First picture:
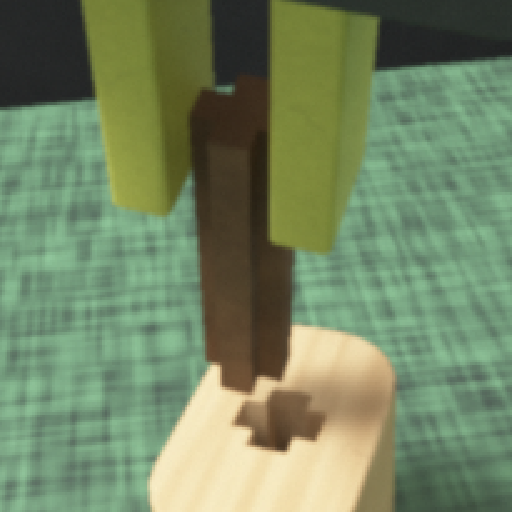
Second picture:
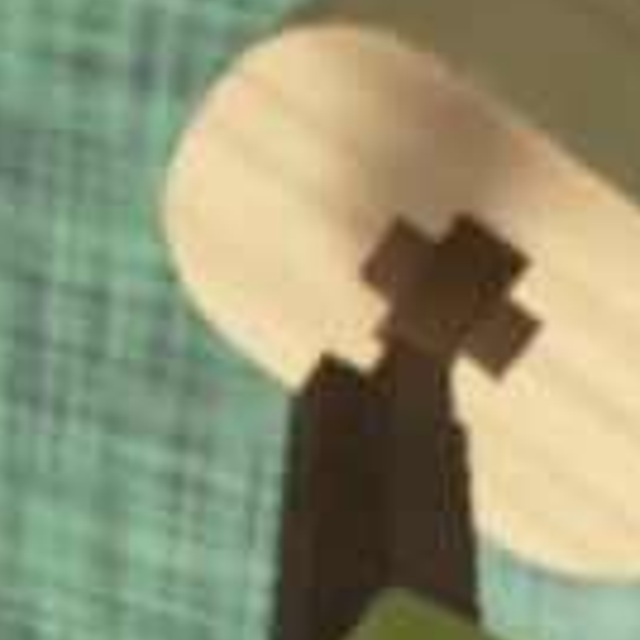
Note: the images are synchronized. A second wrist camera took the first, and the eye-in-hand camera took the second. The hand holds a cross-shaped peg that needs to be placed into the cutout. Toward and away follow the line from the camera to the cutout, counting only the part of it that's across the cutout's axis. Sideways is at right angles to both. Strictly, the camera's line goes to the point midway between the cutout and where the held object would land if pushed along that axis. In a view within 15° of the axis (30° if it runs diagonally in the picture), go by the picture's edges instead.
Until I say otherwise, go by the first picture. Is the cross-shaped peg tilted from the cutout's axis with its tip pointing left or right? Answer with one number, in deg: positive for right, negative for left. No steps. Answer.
-2
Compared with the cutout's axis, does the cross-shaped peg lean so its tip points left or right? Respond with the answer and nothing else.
Left
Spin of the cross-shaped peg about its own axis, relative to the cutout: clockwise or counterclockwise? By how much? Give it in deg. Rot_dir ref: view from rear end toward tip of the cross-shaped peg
1° counterclockwise
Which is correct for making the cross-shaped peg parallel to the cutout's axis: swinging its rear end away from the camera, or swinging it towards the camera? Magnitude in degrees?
18° away
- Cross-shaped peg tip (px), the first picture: [248, 359]
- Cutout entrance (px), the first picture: [279, 418]
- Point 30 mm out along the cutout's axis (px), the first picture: [267, 196]
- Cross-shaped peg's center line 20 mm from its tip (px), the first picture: [246, 247]
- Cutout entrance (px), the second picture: [449, 299]
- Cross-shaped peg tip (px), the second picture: [379, 412]
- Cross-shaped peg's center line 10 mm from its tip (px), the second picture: [378, 517]
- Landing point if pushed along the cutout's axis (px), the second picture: [426, 343]
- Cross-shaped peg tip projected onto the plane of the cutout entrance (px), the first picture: [252, 416]
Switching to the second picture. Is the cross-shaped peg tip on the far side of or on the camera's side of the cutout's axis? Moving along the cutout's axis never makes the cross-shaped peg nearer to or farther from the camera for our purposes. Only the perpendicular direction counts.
Far side
